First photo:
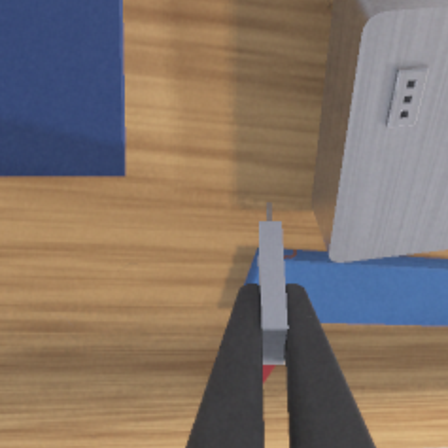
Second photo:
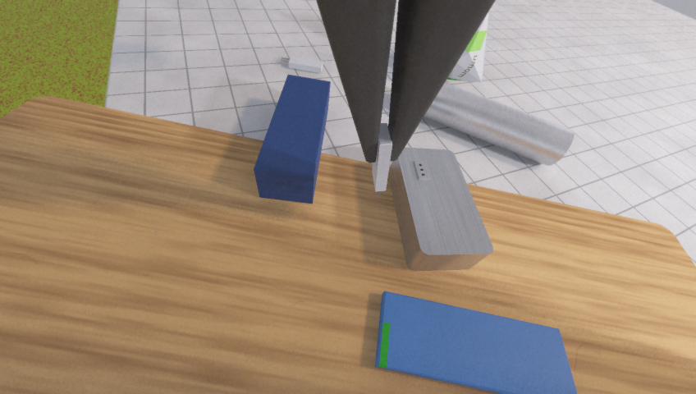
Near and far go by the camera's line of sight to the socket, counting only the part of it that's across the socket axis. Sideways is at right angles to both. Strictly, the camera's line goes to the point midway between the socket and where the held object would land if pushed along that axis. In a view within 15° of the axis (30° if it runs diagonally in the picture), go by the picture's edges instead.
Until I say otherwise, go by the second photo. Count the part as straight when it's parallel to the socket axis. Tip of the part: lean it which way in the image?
Left
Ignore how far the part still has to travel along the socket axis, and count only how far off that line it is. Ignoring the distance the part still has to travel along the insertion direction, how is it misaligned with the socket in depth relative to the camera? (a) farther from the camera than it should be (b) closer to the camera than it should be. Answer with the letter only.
b
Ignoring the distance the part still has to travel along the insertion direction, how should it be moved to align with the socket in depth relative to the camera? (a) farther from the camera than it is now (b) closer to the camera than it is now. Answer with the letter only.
a
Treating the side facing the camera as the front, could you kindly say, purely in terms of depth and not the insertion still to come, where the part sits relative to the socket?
In front of it
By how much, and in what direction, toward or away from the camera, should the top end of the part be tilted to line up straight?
4.3° away from the camera
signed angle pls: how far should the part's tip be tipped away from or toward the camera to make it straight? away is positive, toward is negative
-4.3°
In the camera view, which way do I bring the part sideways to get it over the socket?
To the right
